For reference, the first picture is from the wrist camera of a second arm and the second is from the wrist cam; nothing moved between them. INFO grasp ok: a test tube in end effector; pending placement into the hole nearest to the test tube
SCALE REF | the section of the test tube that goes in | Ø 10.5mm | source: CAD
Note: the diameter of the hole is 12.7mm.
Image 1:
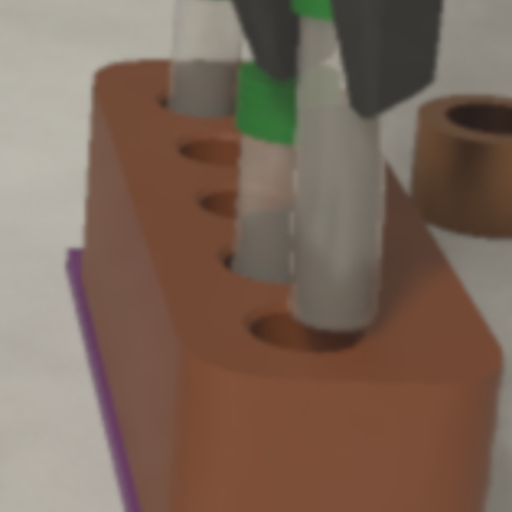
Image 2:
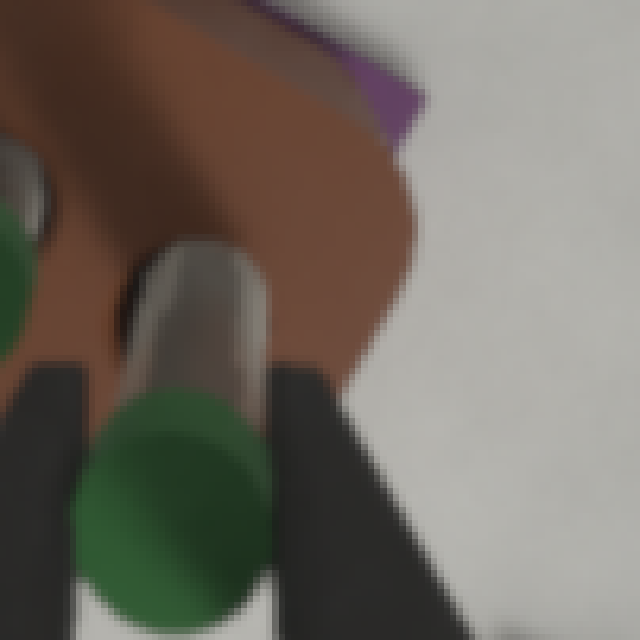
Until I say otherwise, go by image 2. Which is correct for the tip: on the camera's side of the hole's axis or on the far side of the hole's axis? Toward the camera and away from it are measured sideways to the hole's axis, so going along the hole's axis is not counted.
Camera's side

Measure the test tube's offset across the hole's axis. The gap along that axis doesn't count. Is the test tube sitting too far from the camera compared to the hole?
No

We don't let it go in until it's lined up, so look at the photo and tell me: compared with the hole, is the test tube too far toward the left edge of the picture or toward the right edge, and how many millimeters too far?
Toward the right edge, 1.8 mm

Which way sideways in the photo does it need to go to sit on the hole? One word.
left

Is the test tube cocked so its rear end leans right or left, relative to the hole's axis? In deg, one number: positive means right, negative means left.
-3

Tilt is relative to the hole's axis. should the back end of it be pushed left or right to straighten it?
right
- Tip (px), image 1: [333, 316]
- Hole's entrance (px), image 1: [303, 327]
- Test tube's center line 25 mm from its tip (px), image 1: [341, 122]
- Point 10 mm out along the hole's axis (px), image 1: [310, 252]
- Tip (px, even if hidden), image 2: [205, 297]
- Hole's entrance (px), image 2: [185, 325]
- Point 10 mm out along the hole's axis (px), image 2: [185, 365]
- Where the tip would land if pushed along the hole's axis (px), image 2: [205, 291]
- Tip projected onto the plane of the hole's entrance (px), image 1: [331, 328]
